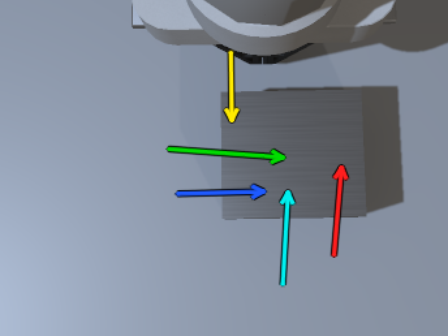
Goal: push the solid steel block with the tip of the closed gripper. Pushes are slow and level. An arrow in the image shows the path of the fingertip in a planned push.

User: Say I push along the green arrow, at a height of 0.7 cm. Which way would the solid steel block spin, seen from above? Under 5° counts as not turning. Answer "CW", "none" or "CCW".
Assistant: none
